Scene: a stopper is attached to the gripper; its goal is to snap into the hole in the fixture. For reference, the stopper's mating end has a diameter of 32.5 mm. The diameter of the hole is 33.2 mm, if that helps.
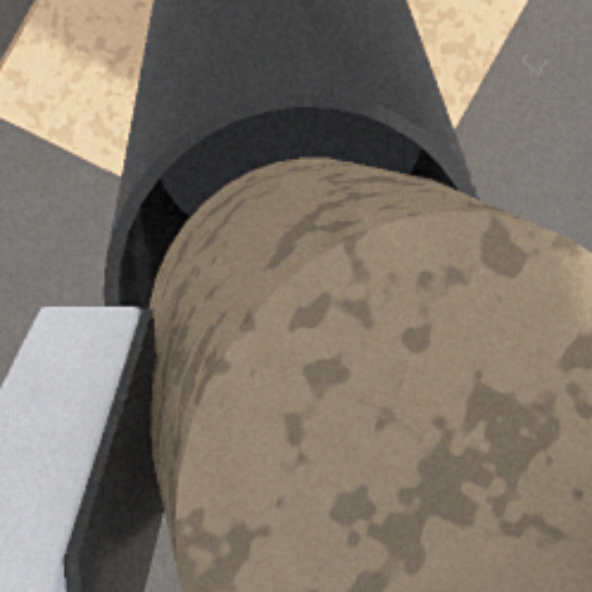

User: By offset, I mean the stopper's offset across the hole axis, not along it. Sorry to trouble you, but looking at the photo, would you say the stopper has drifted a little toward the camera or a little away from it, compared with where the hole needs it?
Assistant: away
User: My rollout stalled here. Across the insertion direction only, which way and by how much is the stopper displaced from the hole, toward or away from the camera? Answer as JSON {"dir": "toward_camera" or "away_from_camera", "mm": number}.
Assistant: {"dir": "away_from_camera", "mm": 1}
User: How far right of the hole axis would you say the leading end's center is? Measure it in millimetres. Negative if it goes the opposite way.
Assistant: 0
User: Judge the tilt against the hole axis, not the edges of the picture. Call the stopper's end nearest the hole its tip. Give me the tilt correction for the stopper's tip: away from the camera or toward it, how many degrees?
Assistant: Toward the camera, 11°
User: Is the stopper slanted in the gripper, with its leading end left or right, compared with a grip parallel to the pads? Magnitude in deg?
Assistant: left, 18°
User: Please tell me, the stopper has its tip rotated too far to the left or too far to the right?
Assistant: Too far to the left.
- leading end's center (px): [305, 319]
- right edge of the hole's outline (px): [479, 260]
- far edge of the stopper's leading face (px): [324, 480]
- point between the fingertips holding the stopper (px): [406, 406]
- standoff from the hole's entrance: 5 mm
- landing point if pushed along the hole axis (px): [303, 292]
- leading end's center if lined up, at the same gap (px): [304, 309]
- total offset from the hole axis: 1 mm
